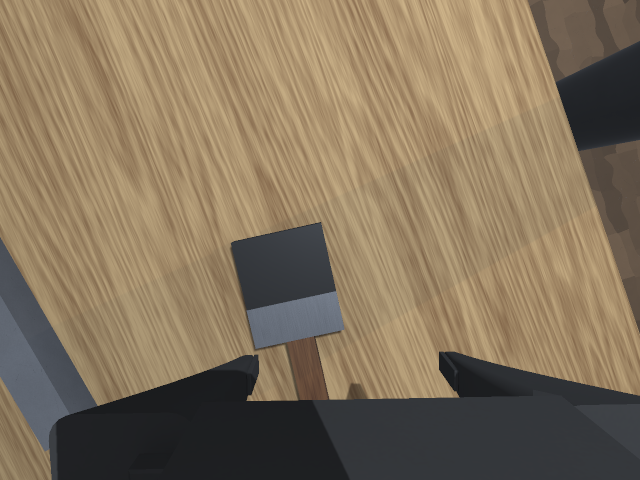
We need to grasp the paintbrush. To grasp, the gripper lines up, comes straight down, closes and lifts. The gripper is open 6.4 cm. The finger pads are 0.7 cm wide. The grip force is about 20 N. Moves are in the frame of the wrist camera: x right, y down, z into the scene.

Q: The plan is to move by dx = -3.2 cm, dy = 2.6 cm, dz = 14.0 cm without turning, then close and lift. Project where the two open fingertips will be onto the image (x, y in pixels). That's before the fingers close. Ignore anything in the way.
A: [239, 344] and [334, 342]

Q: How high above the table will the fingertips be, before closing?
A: 0.4 cm

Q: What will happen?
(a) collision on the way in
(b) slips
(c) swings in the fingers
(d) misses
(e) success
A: e
